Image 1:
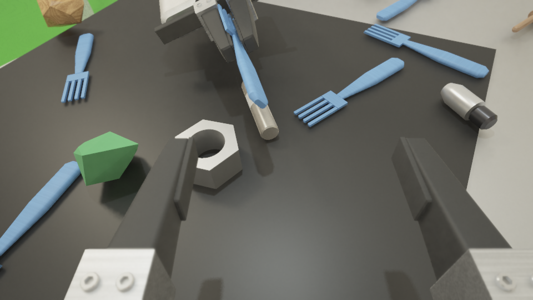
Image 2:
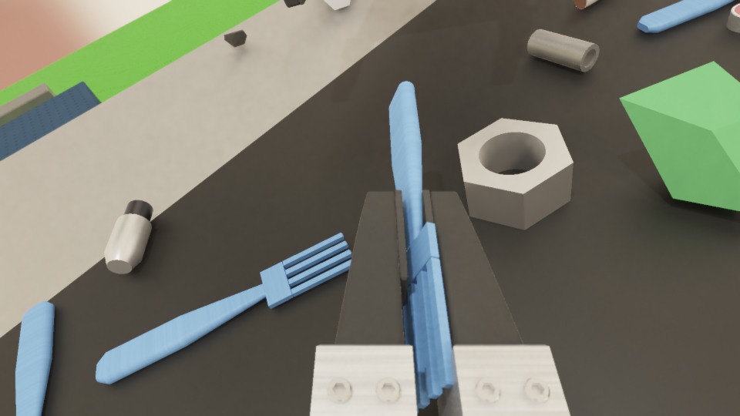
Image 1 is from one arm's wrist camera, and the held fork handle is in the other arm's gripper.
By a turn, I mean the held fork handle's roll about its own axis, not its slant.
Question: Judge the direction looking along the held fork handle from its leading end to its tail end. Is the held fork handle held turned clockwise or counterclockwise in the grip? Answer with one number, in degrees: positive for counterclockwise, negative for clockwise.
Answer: 20.0
